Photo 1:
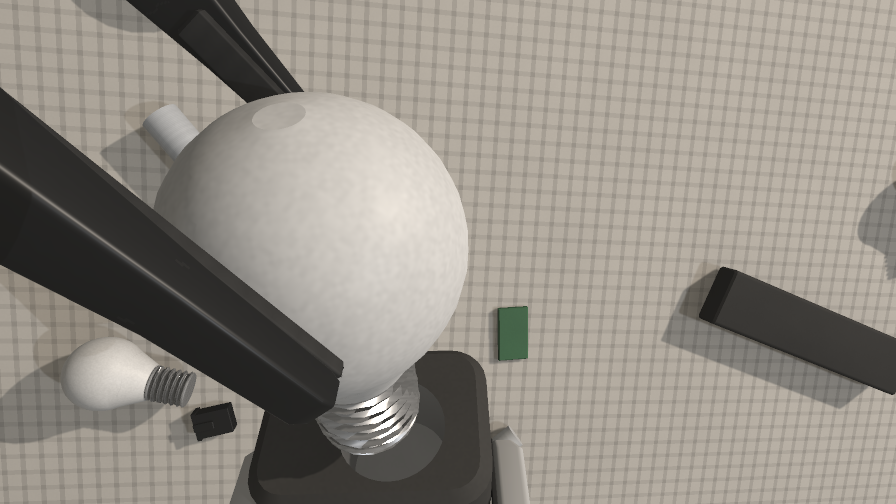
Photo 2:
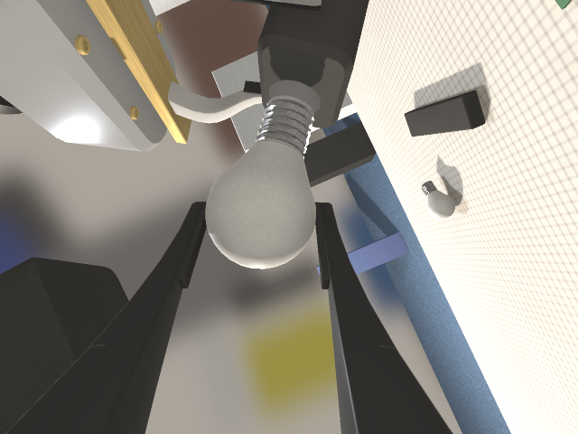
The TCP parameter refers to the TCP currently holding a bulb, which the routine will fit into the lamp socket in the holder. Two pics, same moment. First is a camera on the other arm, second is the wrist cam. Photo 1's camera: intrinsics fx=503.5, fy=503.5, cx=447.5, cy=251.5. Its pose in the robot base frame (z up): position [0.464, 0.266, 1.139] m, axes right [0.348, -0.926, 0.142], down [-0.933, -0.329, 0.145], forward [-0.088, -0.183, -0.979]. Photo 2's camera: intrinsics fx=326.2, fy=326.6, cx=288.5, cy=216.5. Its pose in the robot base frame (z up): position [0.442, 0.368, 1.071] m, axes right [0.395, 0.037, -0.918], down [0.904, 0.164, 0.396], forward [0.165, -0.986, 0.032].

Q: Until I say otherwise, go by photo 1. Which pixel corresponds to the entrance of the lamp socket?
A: (391, 426)

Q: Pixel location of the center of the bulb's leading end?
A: (370, 407)

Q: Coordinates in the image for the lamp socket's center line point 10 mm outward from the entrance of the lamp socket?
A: (384, 398)

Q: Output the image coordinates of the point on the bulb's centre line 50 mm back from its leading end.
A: (290, 151)

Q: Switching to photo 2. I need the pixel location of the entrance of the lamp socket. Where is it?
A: (294, 98)

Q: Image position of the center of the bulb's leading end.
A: (291, 110)

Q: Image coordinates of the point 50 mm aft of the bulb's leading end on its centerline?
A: (249, 253)

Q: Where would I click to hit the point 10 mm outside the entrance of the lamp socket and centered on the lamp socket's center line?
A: (287, 123)

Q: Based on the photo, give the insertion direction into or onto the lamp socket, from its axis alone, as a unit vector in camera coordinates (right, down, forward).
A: [0.24, -0.93, 0.26]

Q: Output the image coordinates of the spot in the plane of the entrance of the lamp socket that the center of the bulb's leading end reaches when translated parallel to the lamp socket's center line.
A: (295, 93)

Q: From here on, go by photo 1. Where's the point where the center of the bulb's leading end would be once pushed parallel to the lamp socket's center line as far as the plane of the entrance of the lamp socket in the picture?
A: (375, 425)

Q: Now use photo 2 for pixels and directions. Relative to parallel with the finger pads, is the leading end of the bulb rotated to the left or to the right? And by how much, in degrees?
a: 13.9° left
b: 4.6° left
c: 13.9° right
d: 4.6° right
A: c

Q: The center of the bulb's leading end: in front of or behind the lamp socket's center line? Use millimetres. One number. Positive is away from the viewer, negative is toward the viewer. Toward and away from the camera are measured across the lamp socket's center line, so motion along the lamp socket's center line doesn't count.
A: -2.8

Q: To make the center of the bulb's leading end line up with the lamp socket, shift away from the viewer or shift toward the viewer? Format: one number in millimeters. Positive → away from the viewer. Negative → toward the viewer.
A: 2.8
